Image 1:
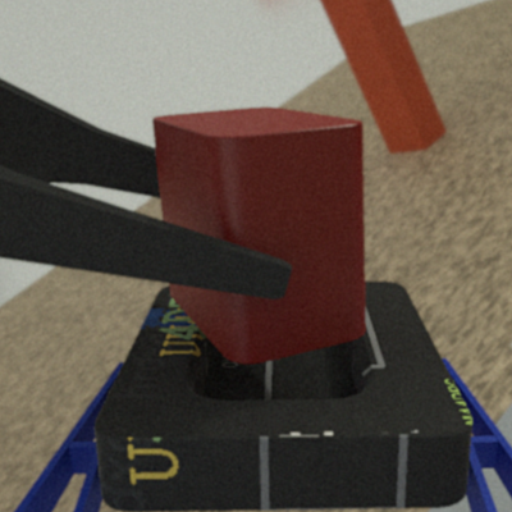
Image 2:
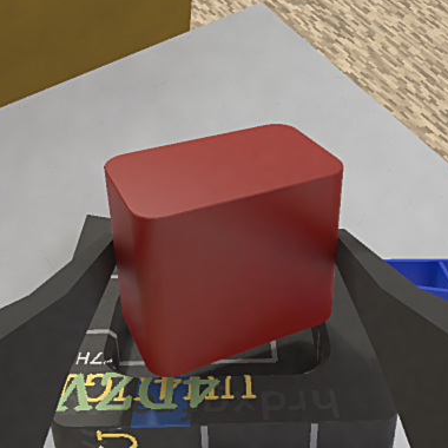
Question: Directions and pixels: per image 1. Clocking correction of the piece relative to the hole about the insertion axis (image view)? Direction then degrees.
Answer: CW 24 deg
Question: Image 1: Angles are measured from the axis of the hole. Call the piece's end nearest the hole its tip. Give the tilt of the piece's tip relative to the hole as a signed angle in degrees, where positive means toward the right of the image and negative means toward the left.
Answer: +2°
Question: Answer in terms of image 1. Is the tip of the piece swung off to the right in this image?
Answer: Yes.
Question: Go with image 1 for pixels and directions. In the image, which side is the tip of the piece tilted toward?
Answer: Right
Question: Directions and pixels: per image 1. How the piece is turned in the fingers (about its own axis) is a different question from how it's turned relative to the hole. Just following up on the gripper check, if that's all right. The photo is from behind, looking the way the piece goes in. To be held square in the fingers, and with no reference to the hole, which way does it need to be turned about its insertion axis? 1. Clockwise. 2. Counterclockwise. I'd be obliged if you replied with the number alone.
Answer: 1
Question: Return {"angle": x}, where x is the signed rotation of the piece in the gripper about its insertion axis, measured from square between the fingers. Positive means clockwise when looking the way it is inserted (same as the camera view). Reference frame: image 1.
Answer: {"angle": -24}
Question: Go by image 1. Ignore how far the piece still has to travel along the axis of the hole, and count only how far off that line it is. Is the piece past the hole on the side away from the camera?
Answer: No
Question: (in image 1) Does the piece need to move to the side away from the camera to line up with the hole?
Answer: Yes
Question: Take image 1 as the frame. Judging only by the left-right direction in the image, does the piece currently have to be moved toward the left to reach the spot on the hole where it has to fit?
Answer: No
